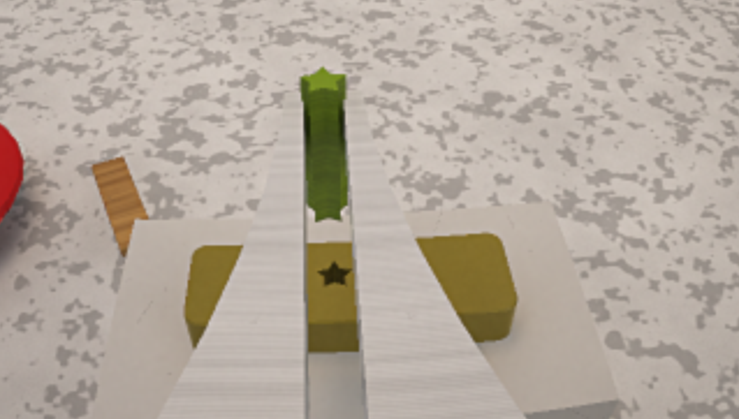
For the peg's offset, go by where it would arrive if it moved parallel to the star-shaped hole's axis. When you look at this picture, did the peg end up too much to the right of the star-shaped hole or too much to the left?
left
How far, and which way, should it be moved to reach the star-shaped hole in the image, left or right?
1.0 mm right
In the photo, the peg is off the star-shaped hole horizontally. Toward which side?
The left side
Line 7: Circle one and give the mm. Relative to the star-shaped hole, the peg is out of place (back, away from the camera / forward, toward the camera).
Forward, toward the camera, 15.0 mm
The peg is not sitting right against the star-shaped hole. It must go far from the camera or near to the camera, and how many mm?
Far from the camera, by 15.0 mm.
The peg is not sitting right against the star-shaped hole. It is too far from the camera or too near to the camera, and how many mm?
Too near to the camera, by 15.0 mm.
